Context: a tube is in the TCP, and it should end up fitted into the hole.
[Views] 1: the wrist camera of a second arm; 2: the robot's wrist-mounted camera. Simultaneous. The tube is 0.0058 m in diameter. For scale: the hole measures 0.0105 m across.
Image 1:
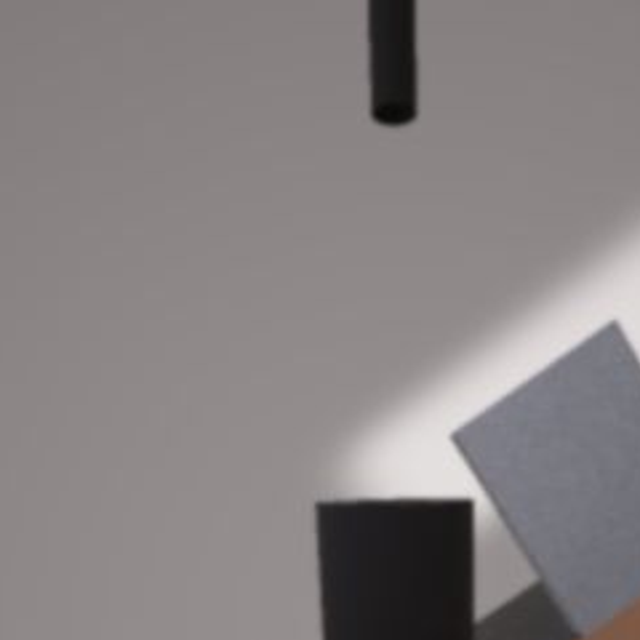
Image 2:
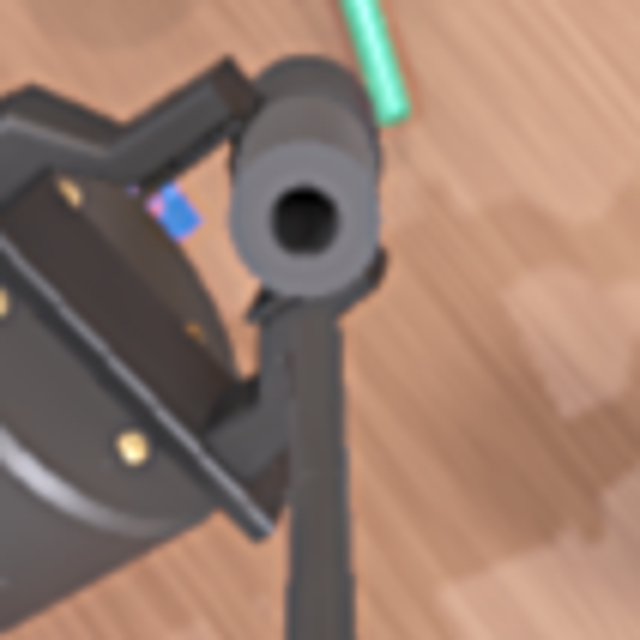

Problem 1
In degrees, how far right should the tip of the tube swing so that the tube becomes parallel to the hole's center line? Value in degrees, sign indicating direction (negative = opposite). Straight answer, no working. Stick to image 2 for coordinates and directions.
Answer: 0
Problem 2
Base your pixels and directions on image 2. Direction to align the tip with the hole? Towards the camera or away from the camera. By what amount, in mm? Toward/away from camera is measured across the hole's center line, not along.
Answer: Towards, 0.1 mm
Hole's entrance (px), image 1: [395, 500]
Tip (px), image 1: [394, 114]
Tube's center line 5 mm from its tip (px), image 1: [393, 67]
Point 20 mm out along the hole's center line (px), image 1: [390, 346]
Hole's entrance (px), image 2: [304, 221]
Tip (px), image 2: [318, 335]
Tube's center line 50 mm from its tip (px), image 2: [319, 527]
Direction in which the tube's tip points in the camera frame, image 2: [-0.01, -0.53, 0.85]
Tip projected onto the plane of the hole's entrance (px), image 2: [317, 222]
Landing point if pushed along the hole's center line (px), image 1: [403, 500]
